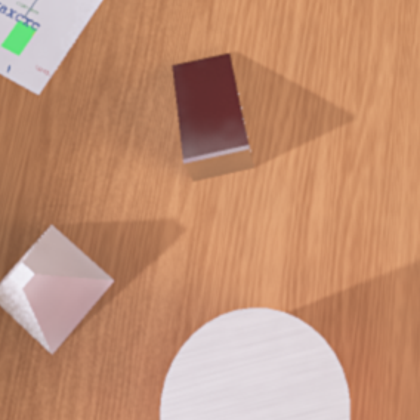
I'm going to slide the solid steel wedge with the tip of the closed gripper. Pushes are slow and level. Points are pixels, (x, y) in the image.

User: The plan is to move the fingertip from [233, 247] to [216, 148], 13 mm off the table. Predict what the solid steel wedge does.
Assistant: It slides along with almost no turn.
